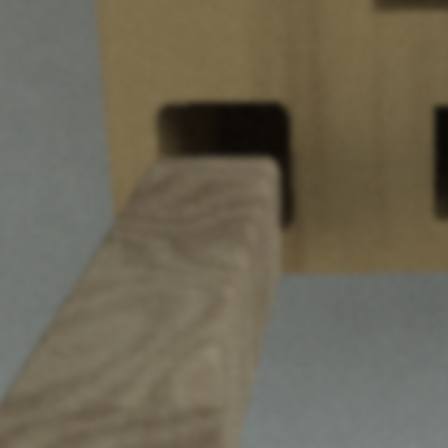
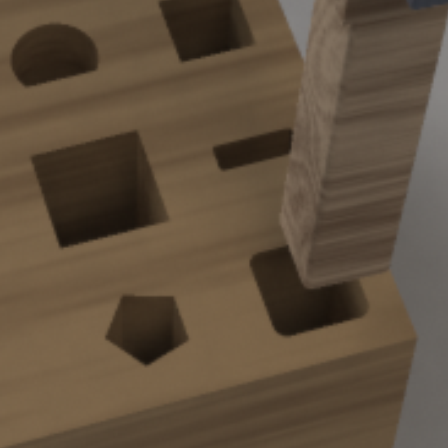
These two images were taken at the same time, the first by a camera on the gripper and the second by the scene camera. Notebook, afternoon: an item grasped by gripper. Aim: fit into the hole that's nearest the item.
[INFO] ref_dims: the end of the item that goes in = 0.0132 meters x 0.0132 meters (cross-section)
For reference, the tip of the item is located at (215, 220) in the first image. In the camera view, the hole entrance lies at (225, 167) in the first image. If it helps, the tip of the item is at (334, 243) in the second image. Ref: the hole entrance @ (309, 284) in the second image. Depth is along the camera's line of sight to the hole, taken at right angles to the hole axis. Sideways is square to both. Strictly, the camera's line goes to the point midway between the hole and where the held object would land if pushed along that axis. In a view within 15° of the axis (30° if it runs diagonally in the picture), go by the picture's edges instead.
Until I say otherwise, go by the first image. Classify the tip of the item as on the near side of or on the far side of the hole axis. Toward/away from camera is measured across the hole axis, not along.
Far side
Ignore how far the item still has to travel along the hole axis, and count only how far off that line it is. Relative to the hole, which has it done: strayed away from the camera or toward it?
away
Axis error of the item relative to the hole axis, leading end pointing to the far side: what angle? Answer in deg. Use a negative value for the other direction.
-1
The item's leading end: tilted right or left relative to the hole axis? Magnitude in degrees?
Left, 2 deg
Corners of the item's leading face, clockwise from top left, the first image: (148, 158), (277, 158), (280, 280), (155, 280)
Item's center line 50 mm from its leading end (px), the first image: (128, 432)
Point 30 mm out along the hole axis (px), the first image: (178, 244)
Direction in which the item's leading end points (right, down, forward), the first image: [0.02, -0.33, 0.94]
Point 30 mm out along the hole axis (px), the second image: (323, 176)
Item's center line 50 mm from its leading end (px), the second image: (375, 32)
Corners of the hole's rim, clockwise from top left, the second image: (246, 255), (339, 231), (373, 314), (277, 339)
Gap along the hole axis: 0.0102 m
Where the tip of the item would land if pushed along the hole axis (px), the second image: (329, 278)
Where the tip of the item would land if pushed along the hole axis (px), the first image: (228, 196)
